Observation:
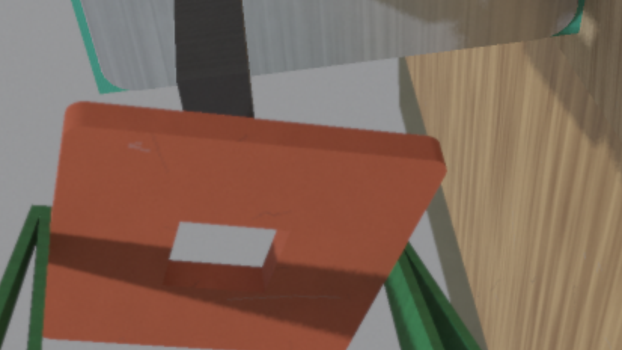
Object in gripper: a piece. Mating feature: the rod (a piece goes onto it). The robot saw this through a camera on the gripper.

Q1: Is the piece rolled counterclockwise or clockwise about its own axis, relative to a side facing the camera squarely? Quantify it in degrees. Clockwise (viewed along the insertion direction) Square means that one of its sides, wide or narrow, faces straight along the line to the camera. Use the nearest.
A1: clockwise, 14 deg
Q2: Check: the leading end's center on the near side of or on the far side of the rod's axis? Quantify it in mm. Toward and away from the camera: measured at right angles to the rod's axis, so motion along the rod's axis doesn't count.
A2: near side, 5.0 mm
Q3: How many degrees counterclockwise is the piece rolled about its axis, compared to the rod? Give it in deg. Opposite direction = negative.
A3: -19
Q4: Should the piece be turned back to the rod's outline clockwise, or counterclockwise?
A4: counterclockwise
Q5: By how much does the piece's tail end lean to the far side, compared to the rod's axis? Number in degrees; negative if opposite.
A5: 0
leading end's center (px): (222, 232)
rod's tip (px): (216, 101)
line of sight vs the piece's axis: 54 deg
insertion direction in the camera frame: [-0.04, -0.71, 0.70]
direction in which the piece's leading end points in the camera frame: [-0.04, -0.72, 0.70]
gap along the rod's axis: 29.7 mm
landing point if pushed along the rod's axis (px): (212, 80)
